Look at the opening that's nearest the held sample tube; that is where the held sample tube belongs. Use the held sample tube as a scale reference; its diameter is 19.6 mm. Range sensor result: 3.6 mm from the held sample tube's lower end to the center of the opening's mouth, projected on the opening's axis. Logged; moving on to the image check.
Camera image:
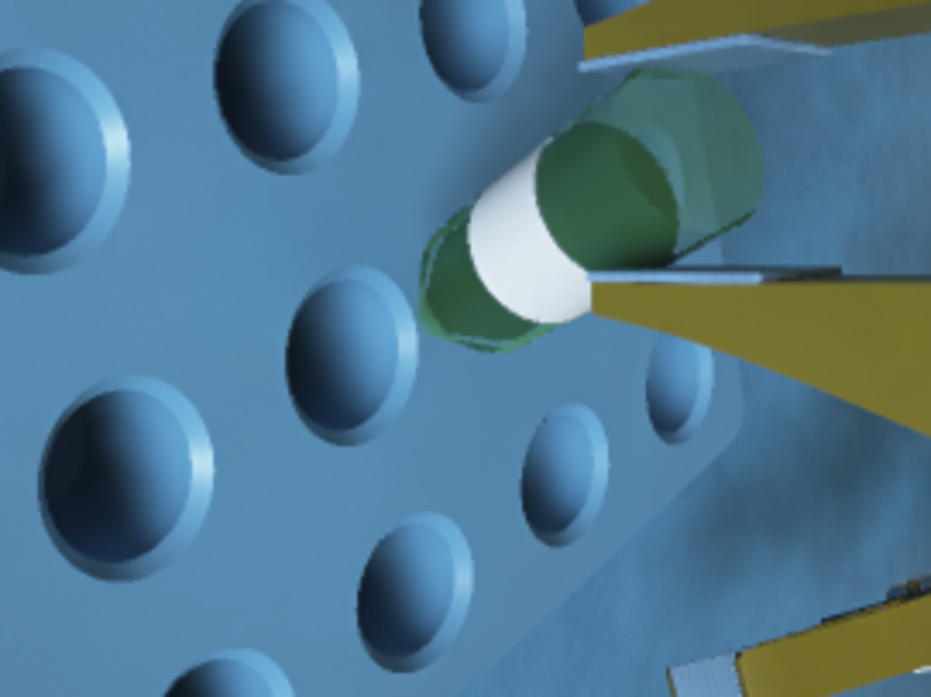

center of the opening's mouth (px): (354, 356)
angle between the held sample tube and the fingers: 22°
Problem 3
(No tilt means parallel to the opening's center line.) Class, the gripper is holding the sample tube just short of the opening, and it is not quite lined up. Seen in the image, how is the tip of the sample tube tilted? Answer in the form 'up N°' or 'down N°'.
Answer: down 18°
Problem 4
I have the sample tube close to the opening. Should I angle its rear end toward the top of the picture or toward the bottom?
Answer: Bottom
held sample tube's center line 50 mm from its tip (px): (619, 193)
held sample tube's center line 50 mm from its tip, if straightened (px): (736, 342)
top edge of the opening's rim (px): (362, 280)
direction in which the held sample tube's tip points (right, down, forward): [-0.49, 0.40, 0.77]
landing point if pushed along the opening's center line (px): (413, 318)
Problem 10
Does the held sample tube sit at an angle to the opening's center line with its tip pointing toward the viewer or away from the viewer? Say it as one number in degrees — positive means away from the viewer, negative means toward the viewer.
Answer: 23
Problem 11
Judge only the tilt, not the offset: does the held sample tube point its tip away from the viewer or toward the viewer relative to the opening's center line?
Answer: away
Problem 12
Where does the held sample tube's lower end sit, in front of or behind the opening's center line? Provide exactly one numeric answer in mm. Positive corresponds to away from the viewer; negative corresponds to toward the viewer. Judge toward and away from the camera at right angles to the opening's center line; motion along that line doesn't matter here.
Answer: 11.2
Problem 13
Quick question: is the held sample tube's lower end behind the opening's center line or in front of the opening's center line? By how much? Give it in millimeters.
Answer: behind, 11.2 mm
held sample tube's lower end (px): (431, 319)
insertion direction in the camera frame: [-0.79, 0.03, 0.61]
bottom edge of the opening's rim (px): (347, 432)
